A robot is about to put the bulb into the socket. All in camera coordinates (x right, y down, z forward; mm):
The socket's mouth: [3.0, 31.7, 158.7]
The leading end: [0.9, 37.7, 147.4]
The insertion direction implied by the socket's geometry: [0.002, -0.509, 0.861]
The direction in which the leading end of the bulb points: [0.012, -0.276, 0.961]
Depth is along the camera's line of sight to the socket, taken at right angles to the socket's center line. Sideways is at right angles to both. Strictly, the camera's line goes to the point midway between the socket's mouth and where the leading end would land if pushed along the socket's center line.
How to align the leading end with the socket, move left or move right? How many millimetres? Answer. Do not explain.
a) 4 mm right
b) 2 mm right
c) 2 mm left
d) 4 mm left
b

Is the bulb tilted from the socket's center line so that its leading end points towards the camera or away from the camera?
away

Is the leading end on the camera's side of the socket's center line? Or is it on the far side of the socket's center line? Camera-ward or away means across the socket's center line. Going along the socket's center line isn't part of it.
camera's side
